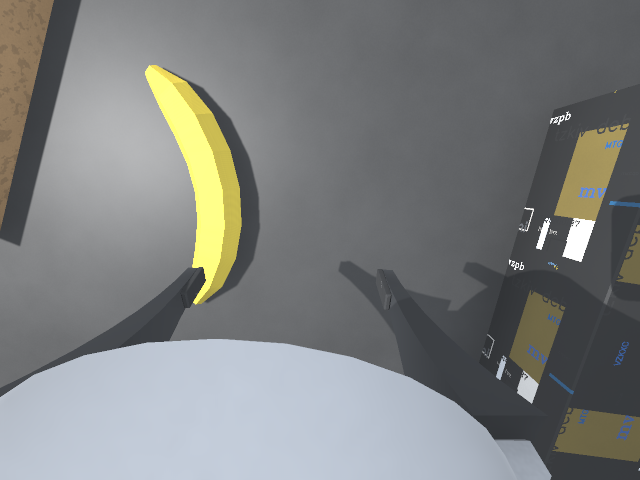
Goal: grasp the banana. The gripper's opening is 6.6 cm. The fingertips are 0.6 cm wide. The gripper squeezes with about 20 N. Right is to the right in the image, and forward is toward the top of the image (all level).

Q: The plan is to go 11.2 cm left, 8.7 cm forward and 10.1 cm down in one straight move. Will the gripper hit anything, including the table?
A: Yes
